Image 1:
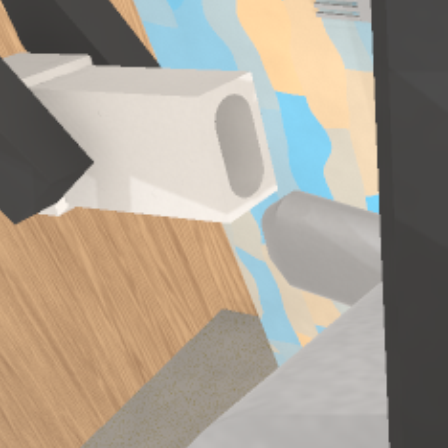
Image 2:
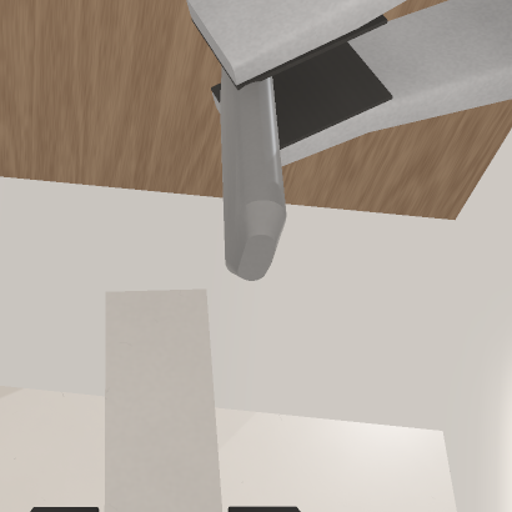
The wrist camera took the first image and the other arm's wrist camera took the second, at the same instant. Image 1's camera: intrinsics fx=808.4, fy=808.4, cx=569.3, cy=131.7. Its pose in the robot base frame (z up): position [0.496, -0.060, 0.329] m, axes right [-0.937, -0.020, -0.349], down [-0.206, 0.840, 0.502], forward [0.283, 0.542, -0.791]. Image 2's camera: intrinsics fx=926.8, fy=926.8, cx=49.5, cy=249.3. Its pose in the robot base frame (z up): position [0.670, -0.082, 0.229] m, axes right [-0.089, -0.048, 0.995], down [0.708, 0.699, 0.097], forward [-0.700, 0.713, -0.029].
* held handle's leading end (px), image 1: [275, 232]
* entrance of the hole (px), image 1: [240, 146]
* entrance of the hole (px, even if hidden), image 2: [157, 335]
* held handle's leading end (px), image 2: [256, 258]
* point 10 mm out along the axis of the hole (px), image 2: [155, 276]
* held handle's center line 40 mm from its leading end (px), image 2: [246, 104]
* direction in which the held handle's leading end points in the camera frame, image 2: [-0.11, 0.70, -0.70]
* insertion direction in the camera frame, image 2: [-0.04, 0.81, -0.59]
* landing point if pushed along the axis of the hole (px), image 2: [267, 355]
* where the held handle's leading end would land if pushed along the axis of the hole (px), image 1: [183, 222]

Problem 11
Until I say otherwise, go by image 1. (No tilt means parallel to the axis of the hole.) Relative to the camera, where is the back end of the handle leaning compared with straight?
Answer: Away from the camera

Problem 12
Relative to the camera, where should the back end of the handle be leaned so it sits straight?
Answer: Toward the camera

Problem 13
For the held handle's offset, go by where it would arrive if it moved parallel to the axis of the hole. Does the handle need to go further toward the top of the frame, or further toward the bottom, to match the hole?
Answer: Further toward the top

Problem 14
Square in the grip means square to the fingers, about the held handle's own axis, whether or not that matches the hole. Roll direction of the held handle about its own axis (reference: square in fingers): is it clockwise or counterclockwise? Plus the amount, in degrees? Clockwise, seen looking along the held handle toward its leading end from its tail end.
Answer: counterclockwise, 22°

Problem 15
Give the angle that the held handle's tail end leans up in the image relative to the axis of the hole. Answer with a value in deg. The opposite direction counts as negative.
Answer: -10

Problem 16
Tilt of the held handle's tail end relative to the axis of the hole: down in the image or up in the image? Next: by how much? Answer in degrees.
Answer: down, 10°

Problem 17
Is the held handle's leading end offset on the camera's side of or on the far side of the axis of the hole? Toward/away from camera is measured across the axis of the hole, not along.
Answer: camera's side

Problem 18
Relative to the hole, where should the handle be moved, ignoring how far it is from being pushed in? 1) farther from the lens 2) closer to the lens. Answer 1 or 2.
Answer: 1

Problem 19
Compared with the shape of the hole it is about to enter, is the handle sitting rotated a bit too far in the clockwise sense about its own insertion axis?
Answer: No

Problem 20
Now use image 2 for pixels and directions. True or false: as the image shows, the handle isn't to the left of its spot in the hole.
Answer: True

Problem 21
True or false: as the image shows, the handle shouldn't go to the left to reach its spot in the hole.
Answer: False

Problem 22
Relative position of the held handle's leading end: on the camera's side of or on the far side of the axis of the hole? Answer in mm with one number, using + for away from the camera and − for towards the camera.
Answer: 7.3

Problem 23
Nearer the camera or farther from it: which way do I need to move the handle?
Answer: Nearer the camera.
